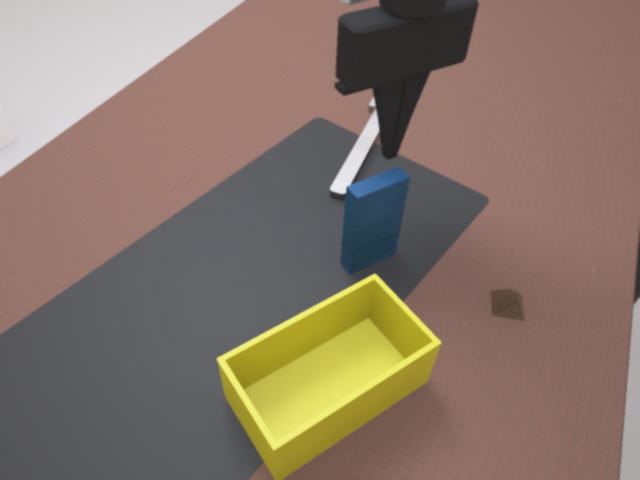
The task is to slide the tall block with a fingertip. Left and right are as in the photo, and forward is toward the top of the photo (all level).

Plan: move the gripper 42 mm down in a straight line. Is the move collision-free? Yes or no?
Yes
